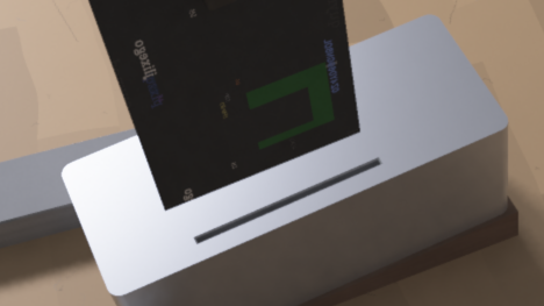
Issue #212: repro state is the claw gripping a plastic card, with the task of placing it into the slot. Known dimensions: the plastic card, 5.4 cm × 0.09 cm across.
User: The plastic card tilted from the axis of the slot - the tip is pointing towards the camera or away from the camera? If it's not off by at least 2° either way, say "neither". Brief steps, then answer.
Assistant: Tip at [263, 170]
50 mm back along its center line: [228, 27]
If it were straight, that would be at [226, 37]
The difference has a component of 9.1 px away from the camera
At about 3.35 px/mm, that's 9.1 / 3.35 = 2.7 mm
Its tail end leans asin(2.7 / 50) = 3° that way, so its tip points towards the camera
=> Towards
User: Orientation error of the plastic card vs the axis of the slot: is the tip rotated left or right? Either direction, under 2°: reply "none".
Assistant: none
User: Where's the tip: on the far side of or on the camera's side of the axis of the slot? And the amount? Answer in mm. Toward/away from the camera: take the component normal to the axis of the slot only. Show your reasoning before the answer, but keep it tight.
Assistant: Tip at [263, 170], slot at [288, 200]
Gap along the axis ≈ 23.8 mm
Pushed straight in, it lands at [278, 221]
Its miss has a component of 17.8 px towards the camera
Scale that way ≈ 3.01 px/mm
Offset = 17.8 / 3.01 = 5.9 mm
=> 5.9 mm to the camera's side
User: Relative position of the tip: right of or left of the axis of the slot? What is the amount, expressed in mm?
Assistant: 4.4 mm left
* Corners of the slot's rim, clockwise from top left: [197, 236], [376, 159], [378, 164], [199, 241]
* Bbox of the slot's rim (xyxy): [197, 159, 378, 241]
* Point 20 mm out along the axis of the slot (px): [277, 156]
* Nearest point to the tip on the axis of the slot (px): [275, 148]
